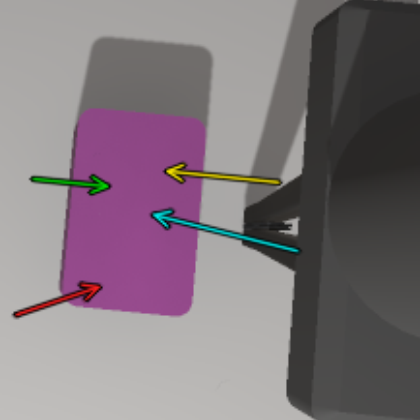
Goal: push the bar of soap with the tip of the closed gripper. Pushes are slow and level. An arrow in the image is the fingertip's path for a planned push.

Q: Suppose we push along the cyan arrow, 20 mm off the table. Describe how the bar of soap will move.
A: It slides along with almost no turn.

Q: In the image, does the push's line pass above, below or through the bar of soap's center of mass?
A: Through it

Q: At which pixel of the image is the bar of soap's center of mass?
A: (130, 212)

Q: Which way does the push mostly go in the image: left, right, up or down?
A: left

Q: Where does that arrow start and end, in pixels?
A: From (297, 251) to (154, 215)
